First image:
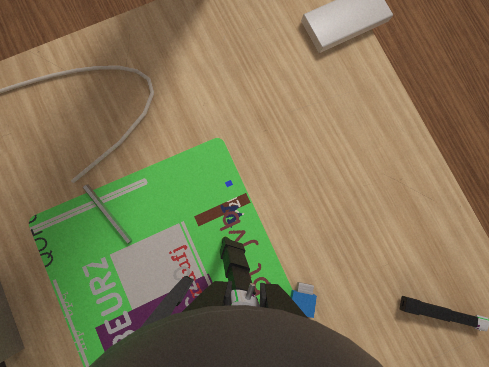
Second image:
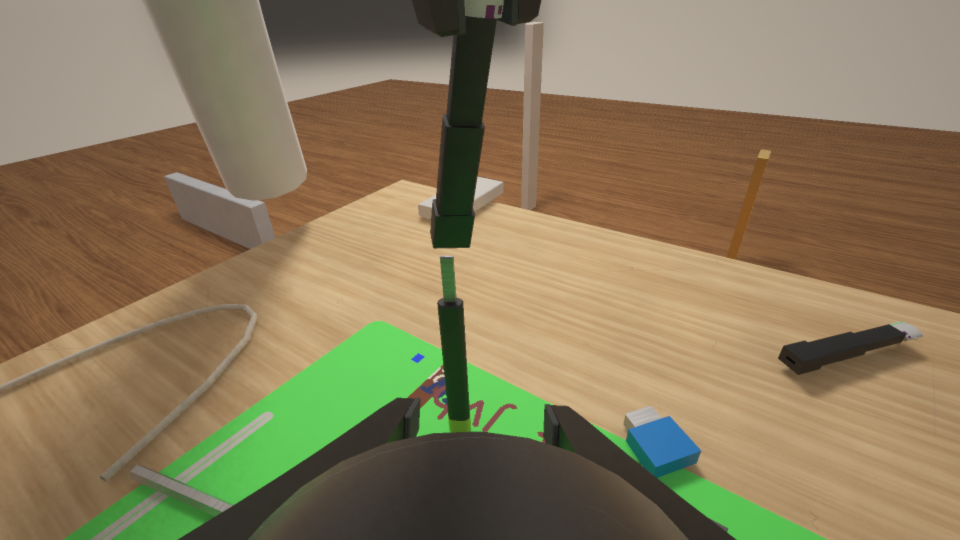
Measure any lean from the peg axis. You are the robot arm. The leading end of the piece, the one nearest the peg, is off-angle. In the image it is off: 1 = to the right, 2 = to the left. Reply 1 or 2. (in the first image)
2
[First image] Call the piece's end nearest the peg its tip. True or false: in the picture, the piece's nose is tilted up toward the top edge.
True
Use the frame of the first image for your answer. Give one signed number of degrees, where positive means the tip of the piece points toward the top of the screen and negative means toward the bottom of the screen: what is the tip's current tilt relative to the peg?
14
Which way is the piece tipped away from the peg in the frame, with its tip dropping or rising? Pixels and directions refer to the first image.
rising
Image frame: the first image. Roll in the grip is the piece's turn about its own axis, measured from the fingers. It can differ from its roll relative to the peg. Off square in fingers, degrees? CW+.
+17°
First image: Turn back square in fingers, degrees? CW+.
-17°
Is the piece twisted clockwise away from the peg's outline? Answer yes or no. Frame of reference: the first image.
No
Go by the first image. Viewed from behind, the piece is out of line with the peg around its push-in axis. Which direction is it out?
Counterclockwise
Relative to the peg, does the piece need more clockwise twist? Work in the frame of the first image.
Yes.
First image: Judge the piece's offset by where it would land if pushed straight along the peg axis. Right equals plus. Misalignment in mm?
2 mm
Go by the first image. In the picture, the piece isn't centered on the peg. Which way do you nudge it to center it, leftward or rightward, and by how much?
Leftward, 2 mm
